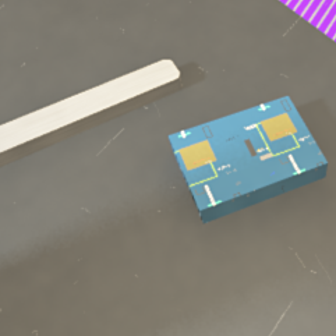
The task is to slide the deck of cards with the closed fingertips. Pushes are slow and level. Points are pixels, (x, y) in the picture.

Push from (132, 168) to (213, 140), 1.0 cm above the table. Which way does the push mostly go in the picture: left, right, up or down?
right

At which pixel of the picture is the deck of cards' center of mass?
(247, 156)

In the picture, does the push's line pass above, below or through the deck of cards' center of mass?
Above it

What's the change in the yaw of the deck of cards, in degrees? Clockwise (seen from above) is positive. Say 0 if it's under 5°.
17
